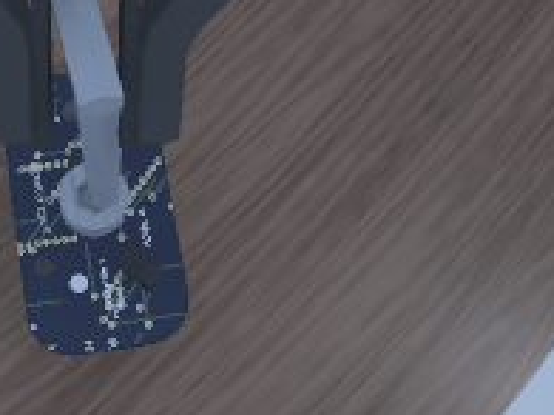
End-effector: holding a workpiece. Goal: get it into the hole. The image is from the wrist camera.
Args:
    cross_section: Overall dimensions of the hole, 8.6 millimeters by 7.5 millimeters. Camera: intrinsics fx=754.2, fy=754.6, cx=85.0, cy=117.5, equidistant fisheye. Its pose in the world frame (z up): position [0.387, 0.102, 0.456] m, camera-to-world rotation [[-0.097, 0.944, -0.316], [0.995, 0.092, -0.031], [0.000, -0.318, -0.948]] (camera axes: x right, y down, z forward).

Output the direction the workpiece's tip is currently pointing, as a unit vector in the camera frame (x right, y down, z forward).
[0.04, 0.35, 0.94]
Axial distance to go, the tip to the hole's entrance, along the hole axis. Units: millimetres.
Hard to tell when looking along the axis: about 0 to 11 mm. A look from the side would settle it.
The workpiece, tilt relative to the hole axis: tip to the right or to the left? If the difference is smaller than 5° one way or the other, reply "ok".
ok
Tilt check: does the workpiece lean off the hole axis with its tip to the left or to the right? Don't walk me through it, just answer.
right
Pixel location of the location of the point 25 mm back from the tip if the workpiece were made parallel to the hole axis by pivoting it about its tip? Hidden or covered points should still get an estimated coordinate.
[107, 167]
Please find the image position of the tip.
[104, 194]
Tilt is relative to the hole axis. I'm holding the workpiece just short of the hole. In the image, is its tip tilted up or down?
Down
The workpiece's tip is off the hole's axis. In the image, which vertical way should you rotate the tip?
Up
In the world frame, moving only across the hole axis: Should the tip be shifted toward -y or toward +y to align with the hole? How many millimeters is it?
-y, 2 mm
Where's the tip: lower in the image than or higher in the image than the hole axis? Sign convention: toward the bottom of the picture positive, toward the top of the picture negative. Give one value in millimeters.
0
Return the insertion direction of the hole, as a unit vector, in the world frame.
[0.00, 0.00, -1.00]
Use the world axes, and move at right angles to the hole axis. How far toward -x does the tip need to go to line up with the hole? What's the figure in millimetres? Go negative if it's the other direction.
0
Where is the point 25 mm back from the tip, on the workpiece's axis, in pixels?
[101, 163]
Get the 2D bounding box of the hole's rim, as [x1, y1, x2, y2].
[77, 178, 110, 211]
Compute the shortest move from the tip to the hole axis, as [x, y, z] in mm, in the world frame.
[0.0, -2.4, 0.0]
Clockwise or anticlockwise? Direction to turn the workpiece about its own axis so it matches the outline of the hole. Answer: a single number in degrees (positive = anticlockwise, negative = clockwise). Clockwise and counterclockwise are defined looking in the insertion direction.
-5.4
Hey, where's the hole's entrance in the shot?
[93, 194]
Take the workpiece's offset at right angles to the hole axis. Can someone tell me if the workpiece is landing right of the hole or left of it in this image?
It's landing right of it.
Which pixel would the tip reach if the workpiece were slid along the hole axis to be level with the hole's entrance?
[104, 195]
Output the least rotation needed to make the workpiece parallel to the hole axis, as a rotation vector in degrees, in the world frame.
[-3, 1, 0]
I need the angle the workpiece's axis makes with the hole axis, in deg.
3.0°
